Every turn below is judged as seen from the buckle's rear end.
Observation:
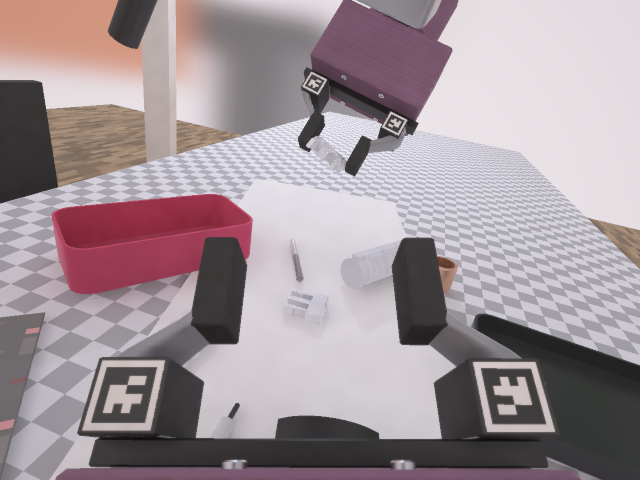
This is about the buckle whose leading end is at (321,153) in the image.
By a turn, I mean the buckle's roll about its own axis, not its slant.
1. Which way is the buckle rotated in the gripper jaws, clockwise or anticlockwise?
Anticlockwise
